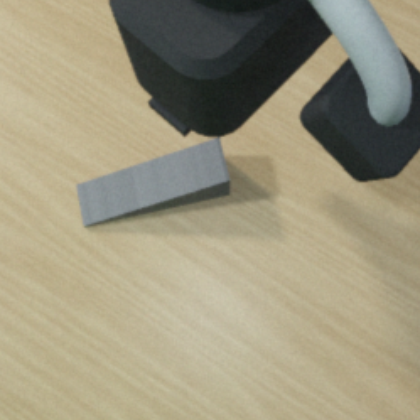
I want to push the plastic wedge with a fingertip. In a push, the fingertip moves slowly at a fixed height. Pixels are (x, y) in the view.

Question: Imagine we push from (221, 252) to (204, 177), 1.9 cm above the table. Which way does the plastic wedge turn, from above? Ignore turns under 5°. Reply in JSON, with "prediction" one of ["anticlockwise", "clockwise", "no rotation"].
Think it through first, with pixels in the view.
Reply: In the view, it goes mostly up.
The center of mass is at (171, 181). Projected to the push's height, it's at (170, 176).
The push's line passes right of the center of mass.
Pushing up, right of the center of mass, turns it counterclockwise.
Answer: {"prediction": "anticlockwise"}
